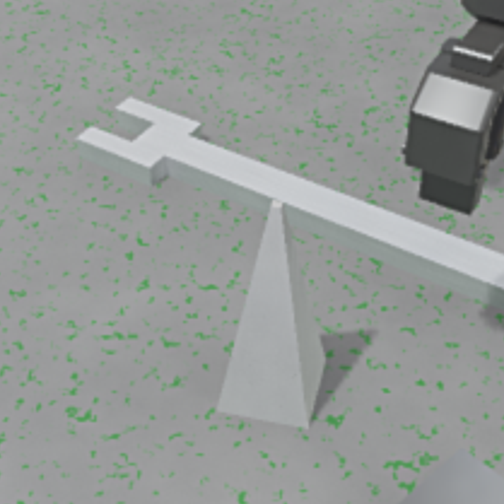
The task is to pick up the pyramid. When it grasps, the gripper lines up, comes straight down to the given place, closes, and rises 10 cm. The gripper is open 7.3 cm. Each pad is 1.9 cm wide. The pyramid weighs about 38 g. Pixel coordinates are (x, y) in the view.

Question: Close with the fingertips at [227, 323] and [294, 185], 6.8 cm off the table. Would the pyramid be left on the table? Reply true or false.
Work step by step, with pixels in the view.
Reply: Way in: clear.
The fingers overlap it by 2.1 cm from their tips.
Width at the pads: 1.1 cm
Once gripped, the pads press on it about 10° from head-on.
Weight: about 38 g
Center of mass: [273, 342], 0.1 cm horizontally from the middle of where it's gripped
The pads can hold that.
Answer: false
